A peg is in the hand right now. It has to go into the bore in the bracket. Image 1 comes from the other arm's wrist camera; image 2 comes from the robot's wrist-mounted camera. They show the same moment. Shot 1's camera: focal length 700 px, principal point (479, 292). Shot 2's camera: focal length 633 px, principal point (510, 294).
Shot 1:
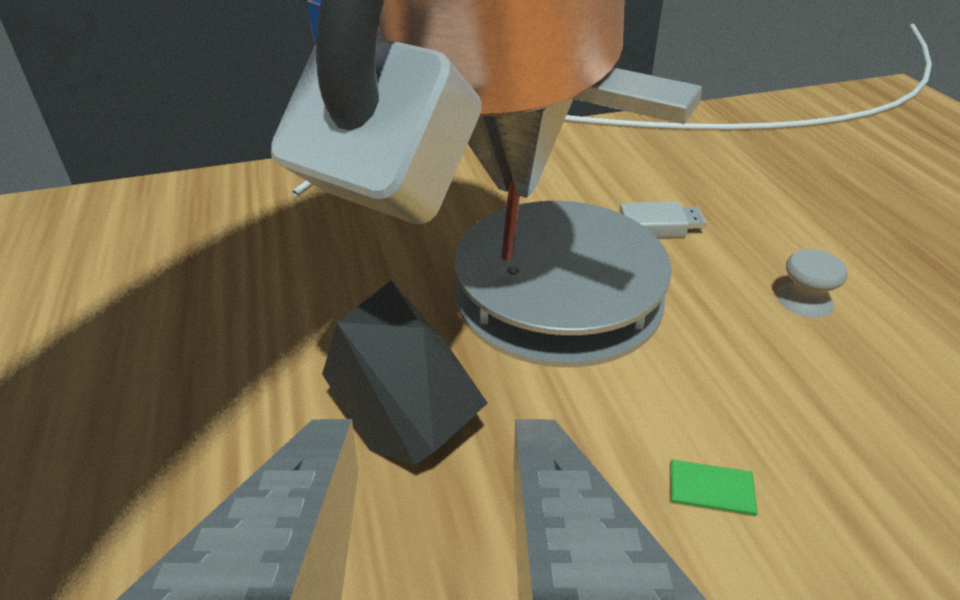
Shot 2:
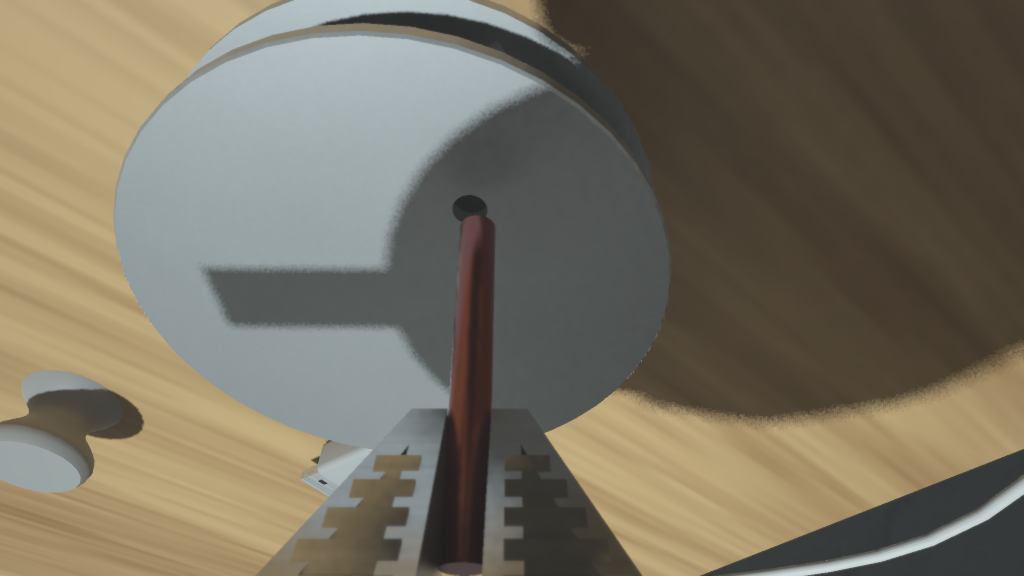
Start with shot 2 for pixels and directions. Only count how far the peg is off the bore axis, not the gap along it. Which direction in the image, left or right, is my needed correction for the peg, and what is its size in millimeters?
Left, 1.3 mm

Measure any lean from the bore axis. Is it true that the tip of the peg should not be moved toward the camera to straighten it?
Yes

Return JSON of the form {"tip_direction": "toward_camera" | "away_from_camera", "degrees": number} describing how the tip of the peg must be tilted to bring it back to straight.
{"tip_direction": "away_from_camera", "degrees": 10}

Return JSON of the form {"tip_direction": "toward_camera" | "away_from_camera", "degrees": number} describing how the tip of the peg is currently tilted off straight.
{"tip_direction": "toward_camera", "degrees": 10}

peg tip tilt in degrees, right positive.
-2

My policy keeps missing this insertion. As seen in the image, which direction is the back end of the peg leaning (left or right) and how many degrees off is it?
Right, 2 degrees

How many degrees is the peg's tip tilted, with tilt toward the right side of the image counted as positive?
-2°

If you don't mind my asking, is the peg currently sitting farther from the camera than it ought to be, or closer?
closer

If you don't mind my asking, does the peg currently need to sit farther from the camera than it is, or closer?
farther
